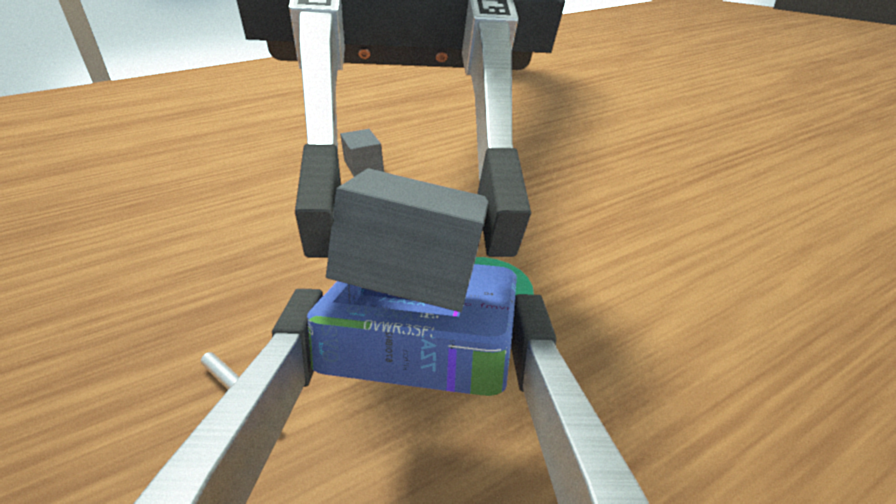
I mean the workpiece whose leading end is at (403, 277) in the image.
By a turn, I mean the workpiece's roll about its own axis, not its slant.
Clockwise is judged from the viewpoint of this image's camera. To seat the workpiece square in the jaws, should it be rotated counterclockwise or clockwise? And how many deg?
Counterclockwise, 15.2°

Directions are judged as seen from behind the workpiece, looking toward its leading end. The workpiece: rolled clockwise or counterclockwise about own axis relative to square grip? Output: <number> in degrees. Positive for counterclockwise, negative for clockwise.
-15.2

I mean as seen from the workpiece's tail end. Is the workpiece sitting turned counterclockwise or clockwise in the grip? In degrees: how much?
Clockwise, 15.2°
